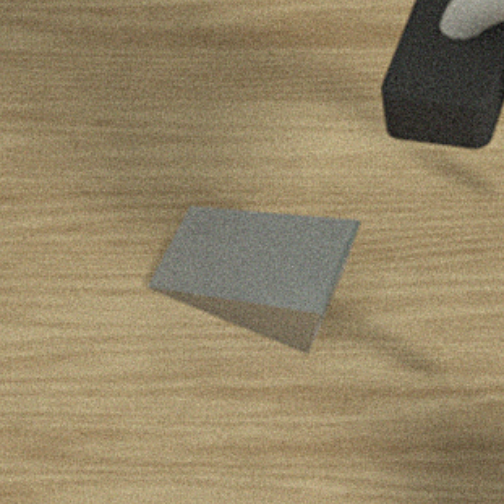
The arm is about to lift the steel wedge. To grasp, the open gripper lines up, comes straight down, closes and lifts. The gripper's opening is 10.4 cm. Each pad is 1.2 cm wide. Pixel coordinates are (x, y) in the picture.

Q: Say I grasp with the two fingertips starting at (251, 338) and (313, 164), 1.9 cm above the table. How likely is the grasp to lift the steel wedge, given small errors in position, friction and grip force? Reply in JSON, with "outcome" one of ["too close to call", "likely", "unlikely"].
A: {"outcome": "likely"}
